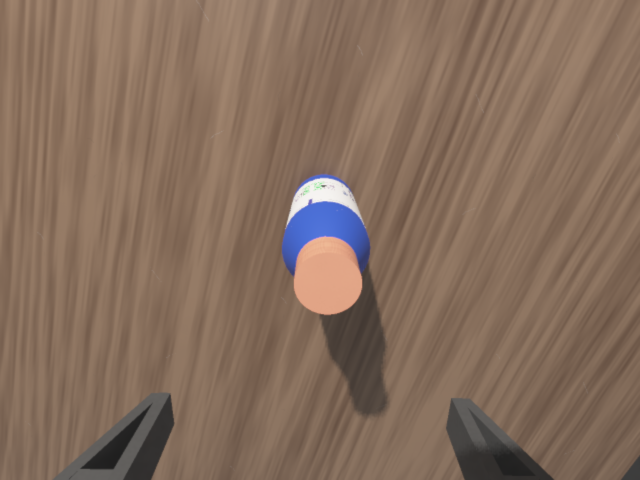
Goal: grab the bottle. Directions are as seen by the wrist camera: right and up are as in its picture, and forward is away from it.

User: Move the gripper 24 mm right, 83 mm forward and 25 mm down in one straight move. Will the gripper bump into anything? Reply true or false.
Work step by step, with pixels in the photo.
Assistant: Path of the gripper's tip: [311, 411] to [367, 386]
Height above the table: 198 mm to 128 mm
Nothing is in the way.
Answer: false

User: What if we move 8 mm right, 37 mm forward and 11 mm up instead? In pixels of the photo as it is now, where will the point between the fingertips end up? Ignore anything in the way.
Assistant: [338, 328]
